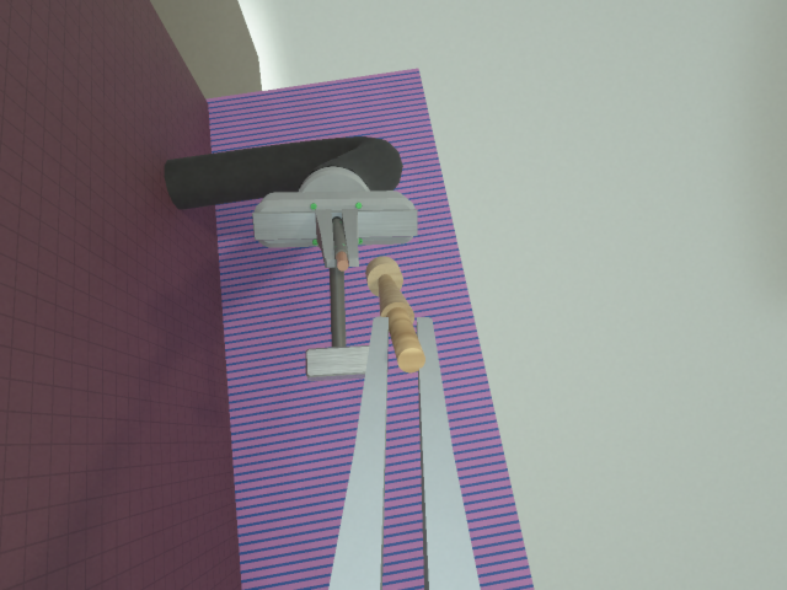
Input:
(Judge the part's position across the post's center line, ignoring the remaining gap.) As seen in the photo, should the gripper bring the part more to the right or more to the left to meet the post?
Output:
It should bring it more to the left.

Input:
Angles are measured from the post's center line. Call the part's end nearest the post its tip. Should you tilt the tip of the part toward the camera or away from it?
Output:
away

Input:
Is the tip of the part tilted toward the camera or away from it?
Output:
toward

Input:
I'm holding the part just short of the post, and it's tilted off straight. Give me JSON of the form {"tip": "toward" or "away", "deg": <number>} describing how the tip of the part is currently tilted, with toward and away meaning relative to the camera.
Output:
{"tip": "toward", "deg": 2}
